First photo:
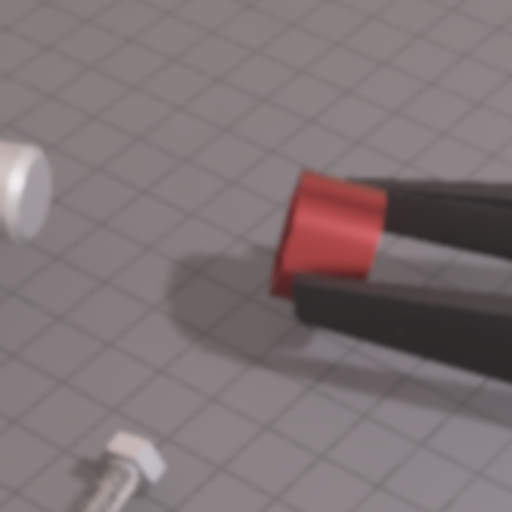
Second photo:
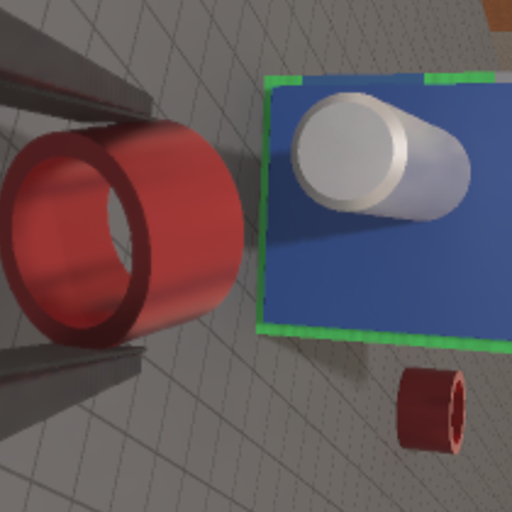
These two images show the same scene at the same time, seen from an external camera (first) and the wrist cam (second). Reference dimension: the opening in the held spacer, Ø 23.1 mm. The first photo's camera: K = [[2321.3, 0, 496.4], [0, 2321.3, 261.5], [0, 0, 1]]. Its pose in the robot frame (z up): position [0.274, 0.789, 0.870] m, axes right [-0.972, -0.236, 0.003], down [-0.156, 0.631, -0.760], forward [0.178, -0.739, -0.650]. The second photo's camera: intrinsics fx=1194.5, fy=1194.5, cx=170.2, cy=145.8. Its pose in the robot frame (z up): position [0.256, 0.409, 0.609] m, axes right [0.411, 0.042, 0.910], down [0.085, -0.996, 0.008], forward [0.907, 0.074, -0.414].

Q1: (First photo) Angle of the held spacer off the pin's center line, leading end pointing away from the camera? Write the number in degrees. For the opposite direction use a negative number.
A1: -20
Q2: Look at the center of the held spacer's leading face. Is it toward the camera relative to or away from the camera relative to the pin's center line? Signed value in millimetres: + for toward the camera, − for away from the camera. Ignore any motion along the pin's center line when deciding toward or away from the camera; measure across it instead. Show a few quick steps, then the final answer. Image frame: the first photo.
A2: The first photo: leading end at (285, 232), pin at (35, 197)
The second photo: leading end at (164, 220), pin at (344, 150)
Let g be the gap along the axis, d the offset away from the first photo's camera, and s the offset downward in the first photo
s ≈ -1.2 mm
In the first photo it looks 55.6 mm out along the axis: 0.93 g + 0.37 d = 55.6
In the second photo it looks 17.0 mm across the axis (down is positive): 0.9 d - 0.44 s = 17.0
Solving: g = 52.5 mm, d = 18.3 mm
So: -18.3
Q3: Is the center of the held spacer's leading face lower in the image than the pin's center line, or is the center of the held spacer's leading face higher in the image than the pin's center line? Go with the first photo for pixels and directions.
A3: higher
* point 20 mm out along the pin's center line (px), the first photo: (120, 210)
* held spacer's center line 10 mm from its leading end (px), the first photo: (328, 243)
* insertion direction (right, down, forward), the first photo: [-0.97, -0.16, 0.18]
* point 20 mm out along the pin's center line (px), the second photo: (311, 140)
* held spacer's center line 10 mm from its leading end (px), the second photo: (116, 231)
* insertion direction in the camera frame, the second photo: [0.41, 0.08, 0.91]
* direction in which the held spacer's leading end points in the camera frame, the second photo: [0.66, -0.11, 0.74]
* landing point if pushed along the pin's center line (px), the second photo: (283, 228)
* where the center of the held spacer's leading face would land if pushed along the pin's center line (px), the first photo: (65, 196)
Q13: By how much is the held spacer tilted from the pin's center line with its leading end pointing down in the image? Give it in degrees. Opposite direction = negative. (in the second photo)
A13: -13
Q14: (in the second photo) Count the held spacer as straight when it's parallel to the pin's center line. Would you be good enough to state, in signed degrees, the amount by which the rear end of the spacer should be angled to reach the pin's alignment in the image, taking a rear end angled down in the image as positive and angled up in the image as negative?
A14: -13°
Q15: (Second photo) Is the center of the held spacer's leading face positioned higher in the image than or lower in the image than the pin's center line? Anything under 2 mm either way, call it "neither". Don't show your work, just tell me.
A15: lower
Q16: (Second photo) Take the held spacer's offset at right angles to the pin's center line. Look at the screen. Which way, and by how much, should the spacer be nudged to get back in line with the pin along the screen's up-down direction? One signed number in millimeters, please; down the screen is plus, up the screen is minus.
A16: -16.0 mm
